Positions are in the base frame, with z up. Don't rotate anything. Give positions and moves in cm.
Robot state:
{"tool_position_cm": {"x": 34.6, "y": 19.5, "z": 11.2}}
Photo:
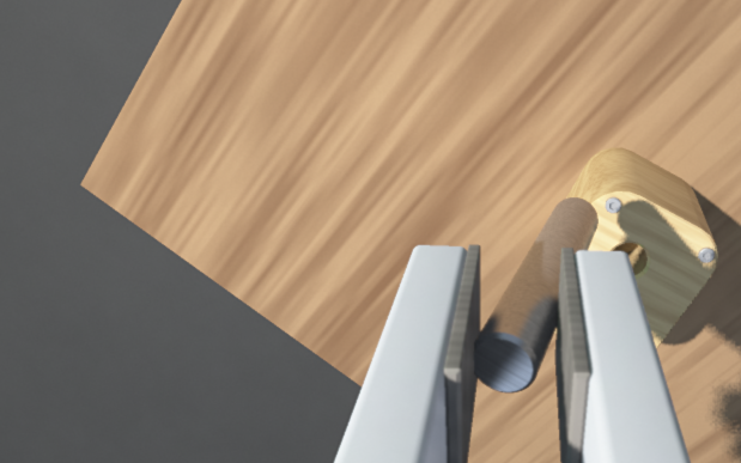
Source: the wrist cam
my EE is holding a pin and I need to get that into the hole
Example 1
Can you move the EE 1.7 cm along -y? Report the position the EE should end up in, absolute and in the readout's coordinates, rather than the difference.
{"x": 34.6, "y": 17.8, "z": 11.2}
